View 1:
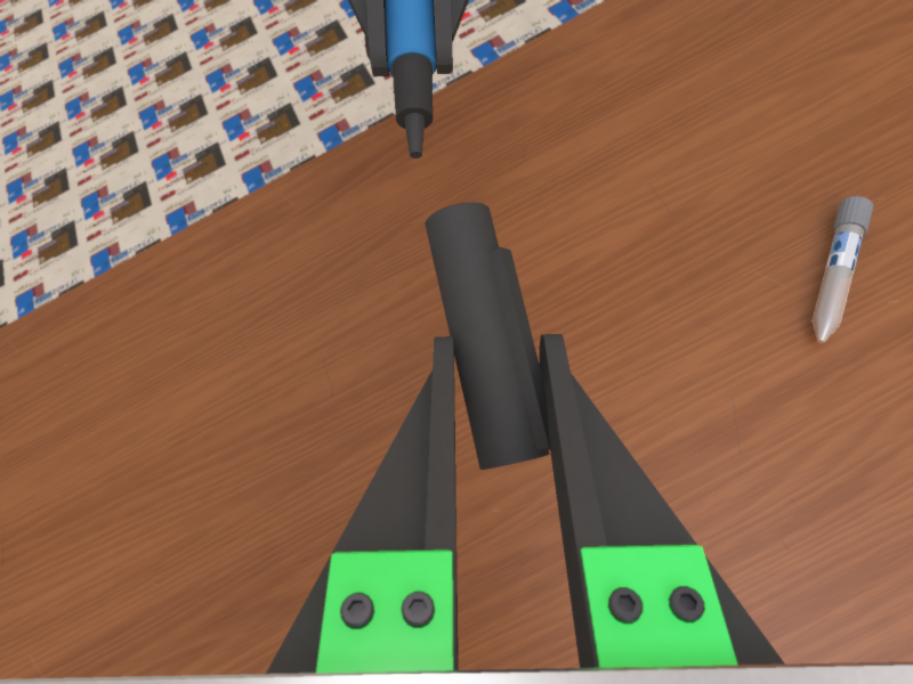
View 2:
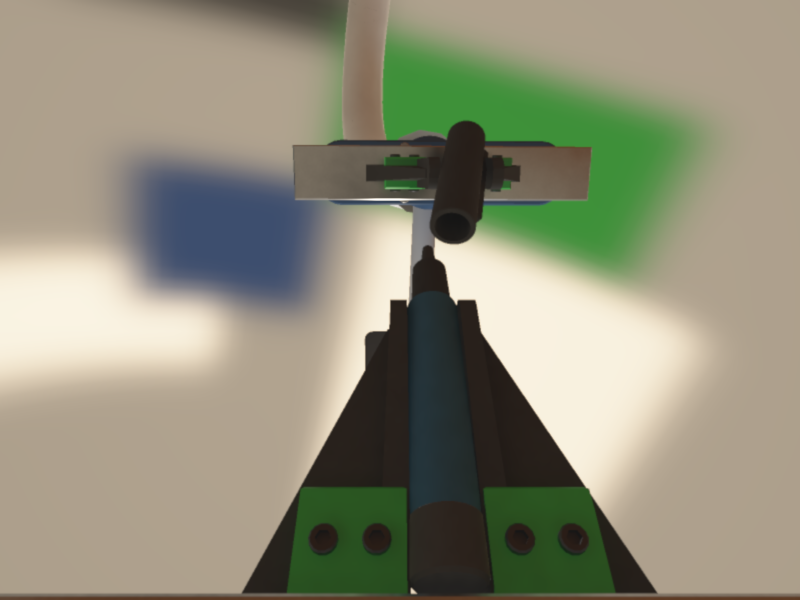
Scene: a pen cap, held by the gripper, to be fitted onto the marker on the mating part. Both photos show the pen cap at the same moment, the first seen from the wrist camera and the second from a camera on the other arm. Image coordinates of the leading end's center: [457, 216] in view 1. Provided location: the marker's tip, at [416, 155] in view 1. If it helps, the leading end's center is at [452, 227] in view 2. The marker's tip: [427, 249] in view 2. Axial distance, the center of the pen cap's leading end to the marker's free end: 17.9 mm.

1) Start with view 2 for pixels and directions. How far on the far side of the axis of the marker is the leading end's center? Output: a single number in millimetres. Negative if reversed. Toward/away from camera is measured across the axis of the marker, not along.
6.0

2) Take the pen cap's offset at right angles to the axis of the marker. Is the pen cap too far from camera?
Yes

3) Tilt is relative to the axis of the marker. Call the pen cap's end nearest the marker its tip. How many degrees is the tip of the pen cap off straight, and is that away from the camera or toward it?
4°, away from the camera

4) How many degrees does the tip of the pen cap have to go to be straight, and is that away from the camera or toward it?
4°, toward the camera

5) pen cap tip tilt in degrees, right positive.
-10

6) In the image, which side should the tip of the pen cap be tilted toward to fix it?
Right
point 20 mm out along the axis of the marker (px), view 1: [419, 237]
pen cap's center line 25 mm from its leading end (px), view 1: [484, 332]
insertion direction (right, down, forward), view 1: [-0.06, -0.96, 0.26]
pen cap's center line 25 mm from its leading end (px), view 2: [459, 179]
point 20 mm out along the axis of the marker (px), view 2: [425, 208]
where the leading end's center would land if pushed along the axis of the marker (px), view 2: [457, 264]
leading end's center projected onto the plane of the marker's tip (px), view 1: [452, 140]

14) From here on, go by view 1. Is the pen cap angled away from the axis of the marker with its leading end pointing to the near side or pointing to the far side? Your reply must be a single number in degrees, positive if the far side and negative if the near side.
-5

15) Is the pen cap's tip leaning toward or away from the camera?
It's leaning toward the camera.
